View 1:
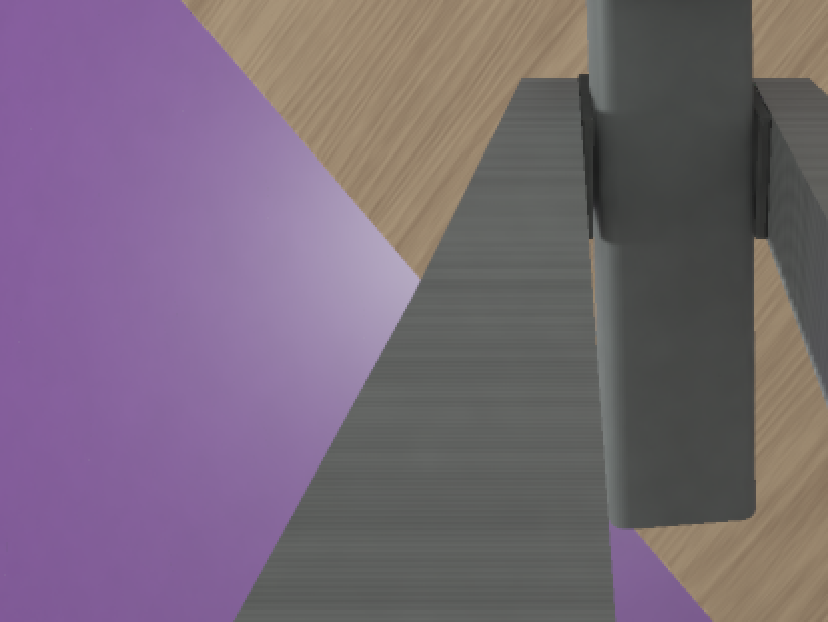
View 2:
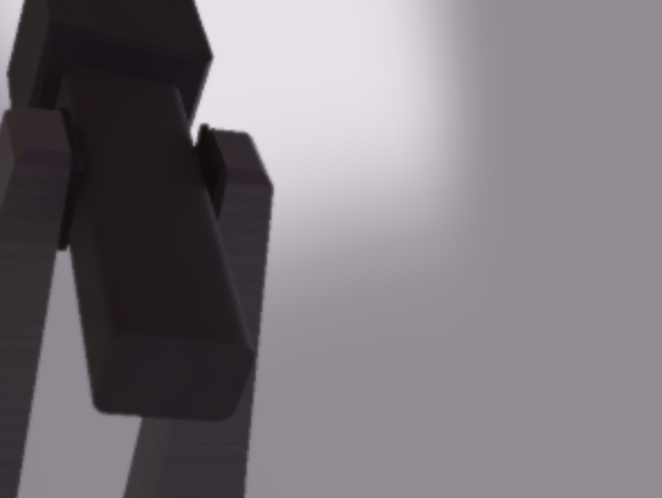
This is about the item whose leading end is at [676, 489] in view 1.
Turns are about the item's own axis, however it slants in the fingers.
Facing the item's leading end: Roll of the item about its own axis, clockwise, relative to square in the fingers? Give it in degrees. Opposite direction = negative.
4.2
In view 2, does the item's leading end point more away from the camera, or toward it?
toward
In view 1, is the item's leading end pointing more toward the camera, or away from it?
away
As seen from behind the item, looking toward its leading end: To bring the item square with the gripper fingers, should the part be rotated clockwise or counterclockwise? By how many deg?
4.2° clockwise
